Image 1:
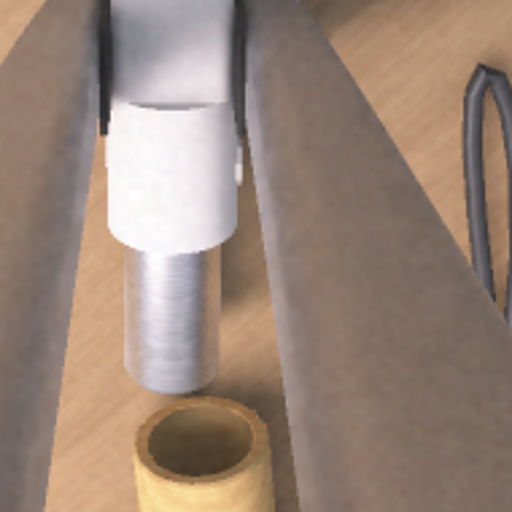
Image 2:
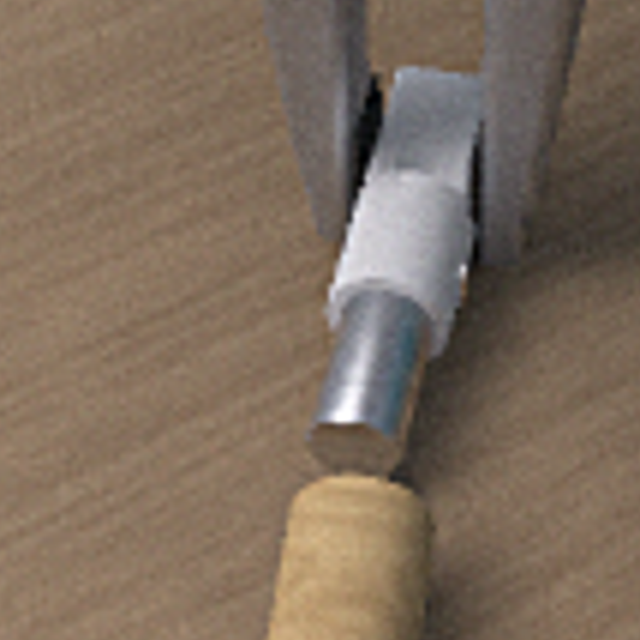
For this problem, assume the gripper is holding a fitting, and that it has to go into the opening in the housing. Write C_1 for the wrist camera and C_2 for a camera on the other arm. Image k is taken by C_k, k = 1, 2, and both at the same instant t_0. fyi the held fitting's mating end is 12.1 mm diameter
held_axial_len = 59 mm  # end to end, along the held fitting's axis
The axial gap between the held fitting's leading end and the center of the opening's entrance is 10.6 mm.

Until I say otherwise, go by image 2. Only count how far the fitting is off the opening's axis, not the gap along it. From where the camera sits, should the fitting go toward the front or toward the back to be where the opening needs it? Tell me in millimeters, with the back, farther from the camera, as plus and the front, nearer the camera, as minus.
-0.9 mm
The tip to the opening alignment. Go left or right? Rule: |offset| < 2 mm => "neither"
right
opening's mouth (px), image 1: (200, 438)
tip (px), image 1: (172, 365)
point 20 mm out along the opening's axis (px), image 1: (187, 301)
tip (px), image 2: (352, 449)
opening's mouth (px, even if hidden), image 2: (363, 518)
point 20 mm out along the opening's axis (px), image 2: (383, 388)
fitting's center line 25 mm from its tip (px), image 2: (394, 296)
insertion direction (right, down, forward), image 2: [-0.12, 0.88, -0.47]
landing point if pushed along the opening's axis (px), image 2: (341, 519)
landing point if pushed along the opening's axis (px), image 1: (179, 436)
